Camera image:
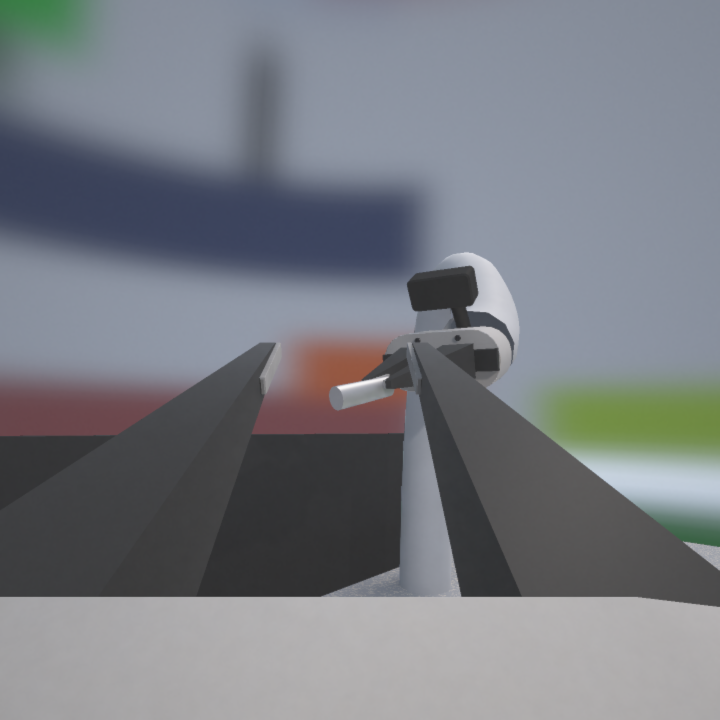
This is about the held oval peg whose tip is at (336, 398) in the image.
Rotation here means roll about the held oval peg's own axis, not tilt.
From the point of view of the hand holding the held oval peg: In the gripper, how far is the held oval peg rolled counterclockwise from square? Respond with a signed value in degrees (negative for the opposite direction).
-9.3
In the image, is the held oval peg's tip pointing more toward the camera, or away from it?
Toward
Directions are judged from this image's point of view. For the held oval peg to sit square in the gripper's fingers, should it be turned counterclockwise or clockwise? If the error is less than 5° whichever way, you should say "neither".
Clockwise
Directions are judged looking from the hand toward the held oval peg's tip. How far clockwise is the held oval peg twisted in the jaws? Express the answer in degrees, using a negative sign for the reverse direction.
9.3
